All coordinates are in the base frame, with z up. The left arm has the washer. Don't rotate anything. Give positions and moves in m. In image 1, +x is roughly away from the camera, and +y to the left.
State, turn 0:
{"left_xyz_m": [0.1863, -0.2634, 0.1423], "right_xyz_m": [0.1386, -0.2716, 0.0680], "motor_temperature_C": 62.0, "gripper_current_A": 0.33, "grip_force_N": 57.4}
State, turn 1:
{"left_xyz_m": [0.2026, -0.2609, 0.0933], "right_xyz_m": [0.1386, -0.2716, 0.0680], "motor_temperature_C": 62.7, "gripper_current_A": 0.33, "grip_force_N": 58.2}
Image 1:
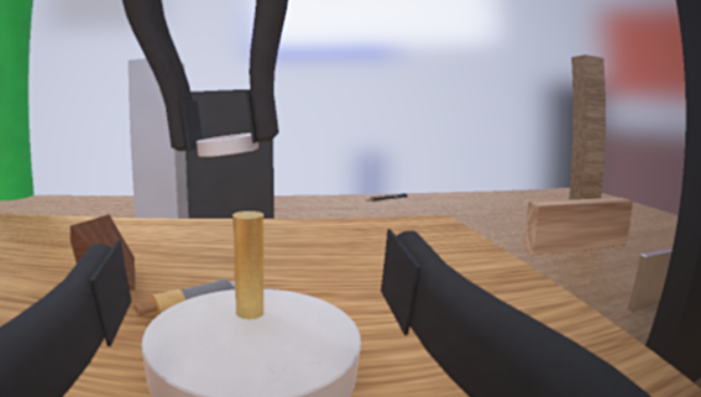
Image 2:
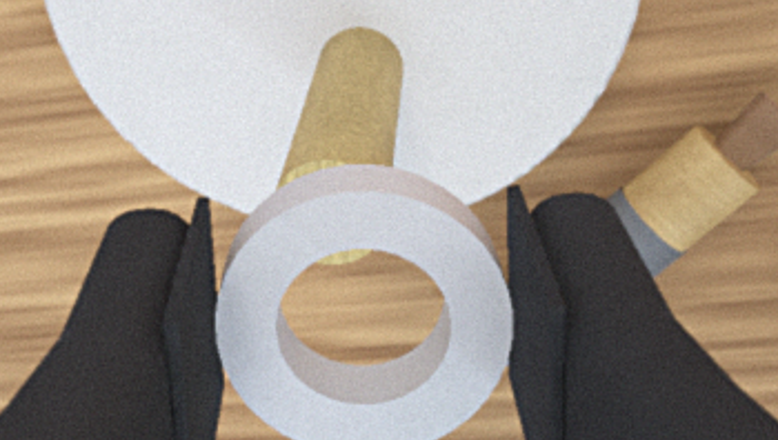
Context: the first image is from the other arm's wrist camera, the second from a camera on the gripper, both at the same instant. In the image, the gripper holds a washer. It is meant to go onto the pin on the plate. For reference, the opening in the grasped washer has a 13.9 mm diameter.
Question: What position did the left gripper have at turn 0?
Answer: [0.1863, -0.2634, 0.1423]
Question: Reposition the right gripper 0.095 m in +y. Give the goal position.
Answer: [0.1386, -0.1766, 0.0680]
